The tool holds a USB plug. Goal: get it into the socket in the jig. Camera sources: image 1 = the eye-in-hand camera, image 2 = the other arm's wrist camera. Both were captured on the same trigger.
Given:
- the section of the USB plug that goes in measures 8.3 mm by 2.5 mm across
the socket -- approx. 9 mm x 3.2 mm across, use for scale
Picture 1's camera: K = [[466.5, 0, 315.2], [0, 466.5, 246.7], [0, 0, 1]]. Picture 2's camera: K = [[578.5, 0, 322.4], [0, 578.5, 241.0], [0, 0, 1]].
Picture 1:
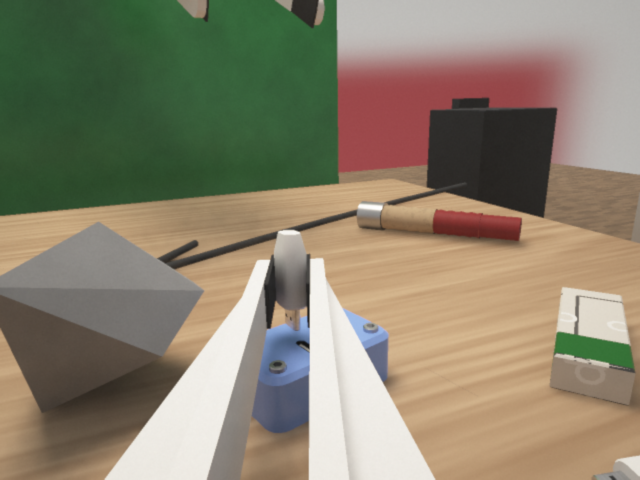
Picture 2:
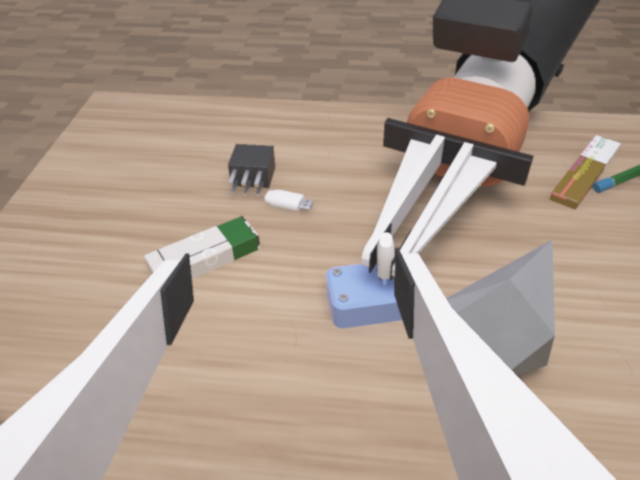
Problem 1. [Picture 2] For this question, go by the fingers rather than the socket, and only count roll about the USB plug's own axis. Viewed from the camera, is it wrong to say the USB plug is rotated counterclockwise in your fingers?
No
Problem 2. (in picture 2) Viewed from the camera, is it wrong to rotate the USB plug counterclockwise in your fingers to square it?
Yes
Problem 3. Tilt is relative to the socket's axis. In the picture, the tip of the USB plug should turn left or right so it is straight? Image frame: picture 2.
left
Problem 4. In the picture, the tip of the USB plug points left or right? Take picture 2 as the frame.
right
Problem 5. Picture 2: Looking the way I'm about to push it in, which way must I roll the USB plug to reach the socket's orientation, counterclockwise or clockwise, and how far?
Counterclockwise, 13°.
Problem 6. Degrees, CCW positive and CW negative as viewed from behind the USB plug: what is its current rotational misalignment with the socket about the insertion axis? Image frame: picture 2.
-13°
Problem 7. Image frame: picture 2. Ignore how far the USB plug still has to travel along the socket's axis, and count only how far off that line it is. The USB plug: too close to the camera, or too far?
Too close
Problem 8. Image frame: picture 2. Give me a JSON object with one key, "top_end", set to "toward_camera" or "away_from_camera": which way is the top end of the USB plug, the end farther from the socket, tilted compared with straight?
{"top_end": "toward_camera"}
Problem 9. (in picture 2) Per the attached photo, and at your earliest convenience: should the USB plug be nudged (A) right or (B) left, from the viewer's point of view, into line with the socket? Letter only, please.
B
